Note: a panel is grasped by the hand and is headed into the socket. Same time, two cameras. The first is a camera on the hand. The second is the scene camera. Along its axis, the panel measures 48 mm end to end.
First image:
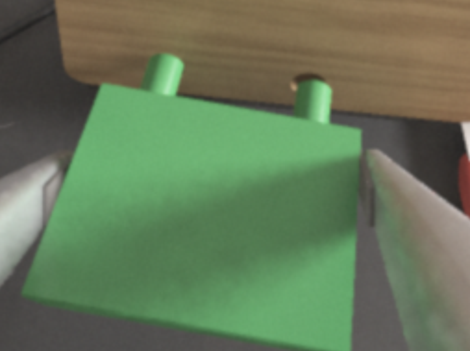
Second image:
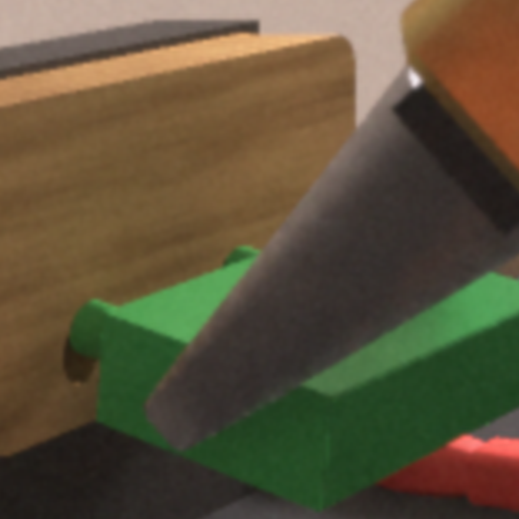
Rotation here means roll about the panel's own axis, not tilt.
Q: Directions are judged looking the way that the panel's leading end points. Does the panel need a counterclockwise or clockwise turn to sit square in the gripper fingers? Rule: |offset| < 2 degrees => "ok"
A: counterclockwise

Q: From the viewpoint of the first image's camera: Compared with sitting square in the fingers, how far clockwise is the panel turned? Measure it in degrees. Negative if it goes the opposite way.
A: 6.1

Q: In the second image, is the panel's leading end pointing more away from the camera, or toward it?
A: away

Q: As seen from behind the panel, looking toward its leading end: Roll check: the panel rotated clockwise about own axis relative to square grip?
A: yes
